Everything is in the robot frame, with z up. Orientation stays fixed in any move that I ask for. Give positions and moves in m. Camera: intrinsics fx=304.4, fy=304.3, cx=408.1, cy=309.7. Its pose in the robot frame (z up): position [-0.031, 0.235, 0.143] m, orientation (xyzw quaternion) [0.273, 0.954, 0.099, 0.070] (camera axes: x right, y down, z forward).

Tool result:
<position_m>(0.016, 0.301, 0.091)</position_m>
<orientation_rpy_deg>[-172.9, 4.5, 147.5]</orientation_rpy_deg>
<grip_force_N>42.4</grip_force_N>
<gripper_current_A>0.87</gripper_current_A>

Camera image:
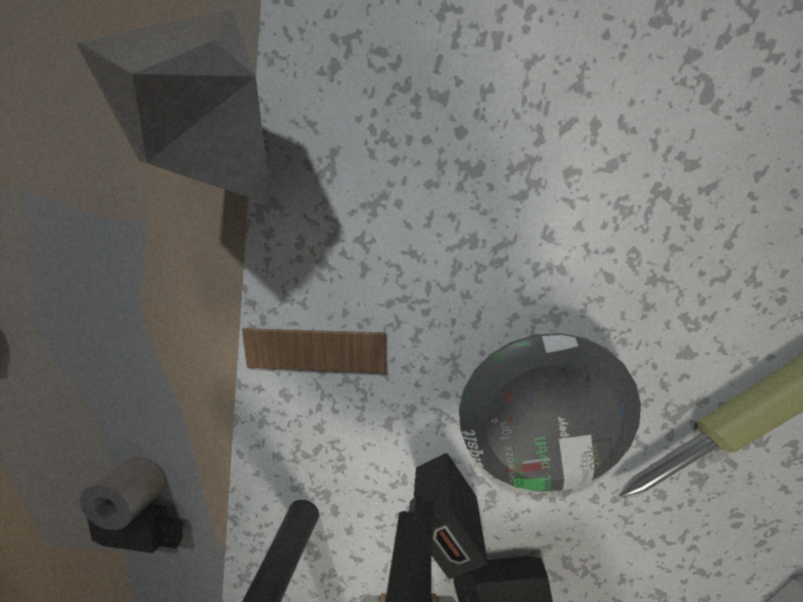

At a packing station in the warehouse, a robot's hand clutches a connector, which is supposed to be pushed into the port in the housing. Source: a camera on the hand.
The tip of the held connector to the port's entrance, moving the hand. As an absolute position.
(0.014, 0.318, 0.089)
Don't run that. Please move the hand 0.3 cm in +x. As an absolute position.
(0.019, 0.301, 0.091)
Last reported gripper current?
0.87 A
